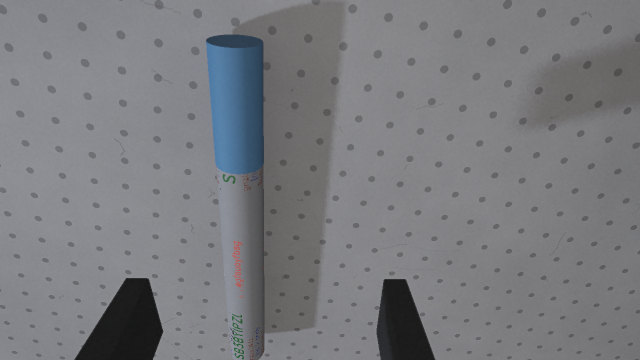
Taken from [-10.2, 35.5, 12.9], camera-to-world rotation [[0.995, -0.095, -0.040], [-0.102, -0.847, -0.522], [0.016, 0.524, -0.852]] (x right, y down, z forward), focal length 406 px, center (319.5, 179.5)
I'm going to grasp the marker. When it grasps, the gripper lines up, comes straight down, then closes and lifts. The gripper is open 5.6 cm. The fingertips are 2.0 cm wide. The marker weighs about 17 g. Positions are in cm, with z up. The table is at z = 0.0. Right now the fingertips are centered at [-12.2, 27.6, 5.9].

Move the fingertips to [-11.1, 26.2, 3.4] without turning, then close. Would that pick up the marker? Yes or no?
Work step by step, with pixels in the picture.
Open fingertips: [231, 272] and [406, 273]
Their height above the table: 3.4 cm
Way in: clear.
Between the pads: nothing. They close 1.8 cm short of it.
Answer: No
